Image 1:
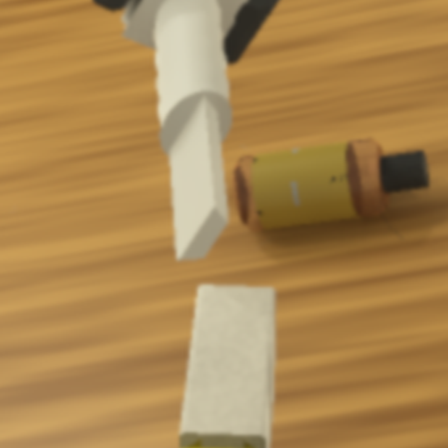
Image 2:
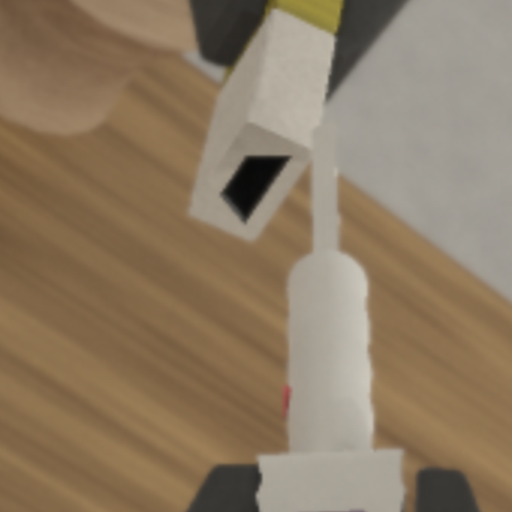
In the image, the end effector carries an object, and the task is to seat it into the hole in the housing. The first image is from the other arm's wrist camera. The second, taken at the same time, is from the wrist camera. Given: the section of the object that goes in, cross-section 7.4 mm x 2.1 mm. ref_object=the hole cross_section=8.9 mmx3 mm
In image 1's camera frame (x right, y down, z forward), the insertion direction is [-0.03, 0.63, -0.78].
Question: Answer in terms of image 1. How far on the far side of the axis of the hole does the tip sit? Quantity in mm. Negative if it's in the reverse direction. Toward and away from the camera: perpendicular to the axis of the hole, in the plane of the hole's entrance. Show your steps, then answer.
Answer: Image 1: tip at (205, 237), hole at (237, 339)
Image 2: tip at (323, 147), hole at (250, 183)
Let g be the gap along the axis, d the offset away from image 1's camera, and s the offset to the right in image 1
s ≈ -3.9 mm
In image 1 it looks 8.9 mm out along the axis: 0.71 g - 0.71 d - 0.01 s = 8.9
In image 2 it looks -4.4 mm out along the axis: 0.68 g + 0.72 d - 0.14 s = -4.4
Solving: g = 2.9 mm, d = -9.6 mm
Answer: -9.6
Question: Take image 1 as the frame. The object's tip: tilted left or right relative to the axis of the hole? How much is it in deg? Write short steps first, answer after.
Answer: Tip at (205, 237)
30 mm back along its center line: (189, 50)
If it were straight, that would be at (229, 51)
The difference has a component of 39.8 px left
At about 9.49 px/mm, that's 39.8 / 9.49 = 4.2 mm
Its back end leans asin(4.2 / 30) = 8° that way, so its tip points right
Answer: right, 8°
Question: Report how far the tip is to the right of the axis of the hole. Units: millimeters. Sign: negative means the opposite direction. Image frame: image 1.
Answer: -3.9
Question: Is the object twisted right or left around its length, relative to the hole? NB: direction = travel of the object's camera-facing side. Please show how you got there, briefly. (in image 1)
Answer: Across its tip, its midline runs from (195, 233) to (216, 241)
Matched to the hole, that would run from (194, 238) to (217, 236)
So it's rolled about 28° right
Answer: right
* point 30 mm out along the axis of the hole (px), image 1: (255, 143)
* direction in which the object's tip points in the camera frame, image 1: [0.11, 0.63, -0.76]
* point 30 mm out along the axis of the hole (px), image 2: (194, 434)
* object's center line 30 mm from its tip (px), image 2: (330, 421)
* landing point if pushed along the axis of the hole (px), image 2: (327, 127)
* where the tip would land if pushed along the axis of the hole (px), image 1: (203, 258)
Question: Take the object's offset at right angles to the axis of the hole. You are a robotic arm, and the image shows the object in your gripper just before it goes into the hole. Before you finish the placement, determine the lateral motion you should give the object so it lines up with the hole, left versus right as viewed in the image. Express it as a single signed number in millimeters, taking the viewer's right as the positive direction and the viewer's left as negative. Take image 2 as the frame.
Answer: -5.9 mm
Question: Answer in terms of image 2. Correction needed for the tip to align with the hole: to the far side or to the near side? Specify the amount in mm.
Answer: far side, 8.5 mm
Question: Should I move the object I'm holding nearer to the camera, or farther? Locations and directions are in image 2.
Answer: I should move it farther.
